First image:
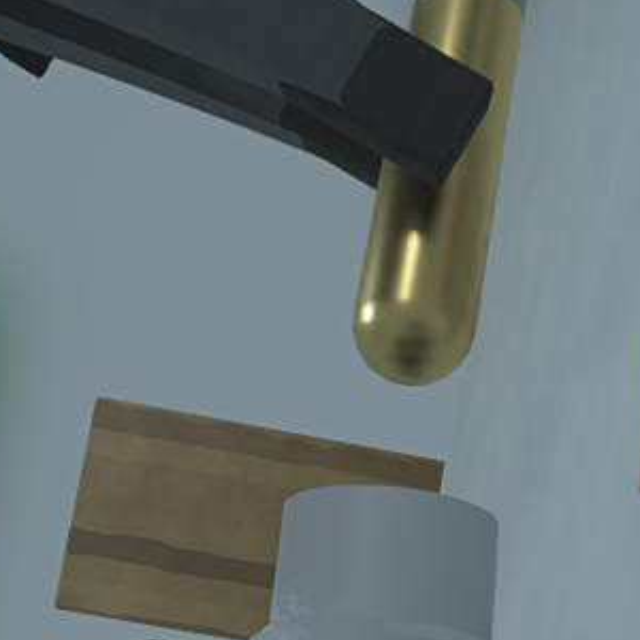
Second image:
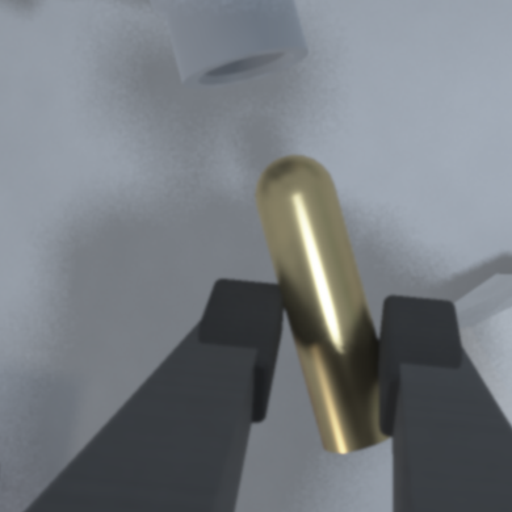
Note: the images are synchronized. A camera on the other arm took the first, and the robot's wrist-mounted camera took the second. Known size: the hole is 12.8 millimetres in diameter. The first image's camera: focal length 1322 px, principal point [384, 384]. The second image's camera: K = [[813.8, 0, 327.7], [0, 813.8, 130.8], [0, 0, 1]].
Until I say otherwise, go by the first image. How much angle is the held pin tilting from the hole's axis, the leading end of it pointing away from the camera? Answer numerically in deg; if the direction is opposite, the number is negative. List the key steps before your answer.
Leading end at [404, 380]
30 mm back along its center line: [450, 116]
If it were straight, that would be at [429, 113]
The difference has a component of 0.3 px farther from the camera
At about 5.35 px/mm, that's 0.3 / 5.35 = 0.1 mm
Its back end leans asin(0.1 / 30) = 0° that way
So: 0

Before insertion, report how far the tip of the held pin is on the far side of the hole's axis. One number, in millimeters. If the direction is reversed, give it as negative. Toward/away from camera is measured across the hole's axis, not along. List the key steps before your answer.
The first image: leading end at [404, 380], hole at [391, 518]
The second image: leading end at [284, 156], hole at [246, 69]
Let g be the gap along the axis, d the offset away from the first image's camera, and s the offset to the right in the first image
s ≈ 0.0 mm
In the first image it looks 13.2 mm out along the axis: 0.96 g - 0.27 d = 13.2
In the second image it looks 2.1 mm across the axis (right is positive): 1.0 d + 0.06 s = 2.1
Solving: g = 14.3 mm, d = 2.1 mm
So: 2.1

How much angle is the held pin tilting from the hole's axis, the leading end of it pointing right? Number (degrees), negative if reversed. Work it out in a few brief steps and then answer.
Leading end at [404, 380]
30 mm back along its center line: [450, 116]
If it were straight, that would be at [429, 113]
The difference has a component of 20.6 px right
At about 9.61 px/mm, that's 20.6 / 9.61 = 2.1 mm
Its back end leans asin(2.1 / 30) = 4° that way, so its leading end points left
So: -4
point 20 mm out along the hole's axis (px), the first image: [410, 317]
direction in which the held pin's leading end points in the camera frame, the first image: [-0.16, 0.92, -0.36]
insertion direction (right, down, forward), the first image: [-0.09, 0.93, -0.36]
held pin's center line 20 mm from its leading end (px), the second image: [321, 286]
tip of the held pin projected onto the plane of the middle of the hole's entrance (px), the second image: [259, 65]
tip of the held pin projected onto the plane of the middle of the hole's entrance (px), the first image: [390, 524]
